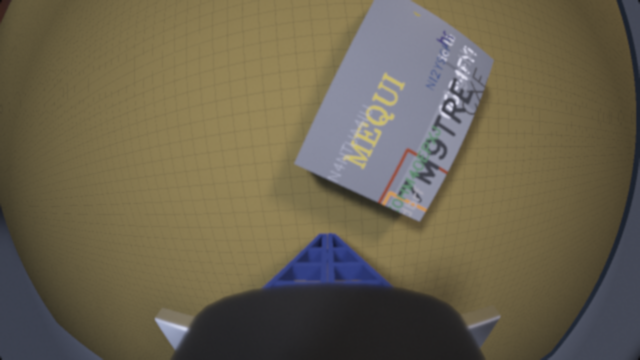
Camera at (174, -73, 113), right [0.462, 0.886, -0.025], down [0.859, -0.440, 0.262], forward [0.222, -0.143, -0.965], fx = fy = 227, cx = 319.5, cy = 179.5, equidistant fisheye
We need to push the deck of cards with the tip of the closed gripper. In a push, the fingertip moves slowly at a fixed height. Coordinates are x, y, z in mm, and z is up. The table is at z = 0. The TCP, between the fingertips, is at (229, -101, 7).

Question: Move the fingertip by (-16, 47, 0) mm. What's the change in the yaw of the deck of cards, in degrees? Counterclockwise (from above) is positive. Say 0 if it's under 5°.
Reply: 14
